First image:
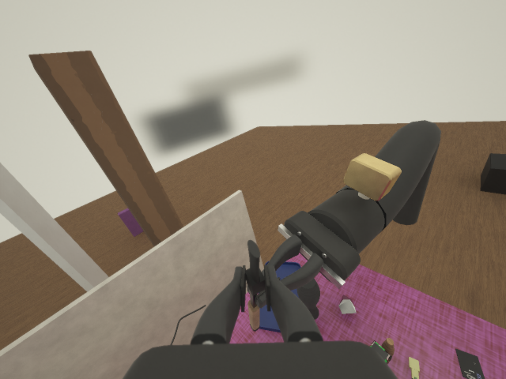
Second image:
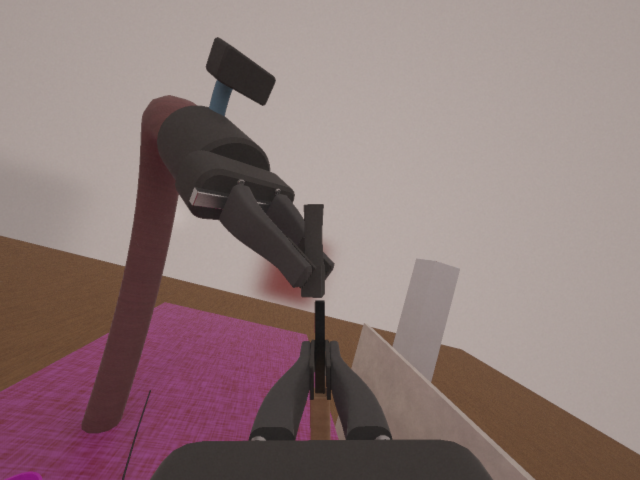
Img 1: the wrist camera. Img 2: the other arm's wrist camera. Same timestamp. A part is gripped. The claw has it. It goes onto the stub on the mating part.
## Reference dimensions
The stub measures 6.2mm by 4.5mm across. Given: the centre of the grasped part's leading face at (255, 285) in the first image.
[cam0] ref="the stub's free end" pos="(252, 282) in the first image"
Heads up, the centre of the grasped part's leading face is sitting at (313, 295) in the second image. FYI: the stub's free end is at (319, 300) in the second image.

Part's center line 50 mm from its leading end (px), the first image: (253, 253)
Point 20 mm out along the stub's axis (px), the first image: (252, 271)
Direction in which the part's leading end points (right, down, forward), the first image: [0.03, 0.74, 0.67]
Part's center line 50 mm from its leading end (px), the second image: (313, 213)
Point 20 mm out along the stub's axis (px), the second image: (319, 267)
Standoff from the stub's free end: 2.7 mm
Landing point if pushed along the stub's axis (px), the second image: (313, 300)
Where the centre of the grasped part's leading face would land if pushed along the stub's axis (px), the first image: (255, 286)
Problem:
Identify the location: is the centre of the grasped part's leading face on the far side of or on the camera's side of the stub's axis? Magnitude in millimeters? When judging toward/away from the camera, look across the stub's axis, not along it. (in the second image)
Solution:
Far side, 0.4 mm
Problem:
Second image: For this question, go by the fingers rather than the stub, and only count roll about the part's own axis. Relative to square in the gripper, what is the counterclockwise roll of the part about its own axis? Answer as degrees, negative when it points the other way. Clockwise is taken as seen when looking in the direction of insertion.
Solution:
25
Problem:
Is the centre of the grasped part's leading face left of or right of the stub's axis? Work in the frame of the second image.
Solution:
Left
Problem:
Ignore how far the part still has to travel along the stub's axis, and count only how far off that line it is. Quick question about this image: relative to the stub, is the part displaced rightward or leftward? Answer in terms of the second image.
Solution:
It's displaced leftward.
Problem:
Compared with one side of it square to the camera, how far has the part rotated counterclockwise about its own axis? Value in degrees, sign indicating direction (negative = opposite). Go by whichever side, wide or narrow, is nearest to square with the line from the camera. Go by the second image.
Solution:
-13
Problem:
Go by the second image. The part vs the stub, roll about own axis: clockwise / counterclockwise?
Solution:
Clockwise
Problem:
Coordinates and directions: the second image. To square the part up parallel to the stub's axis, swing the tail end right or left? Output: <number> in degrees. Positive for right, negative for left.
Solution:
0
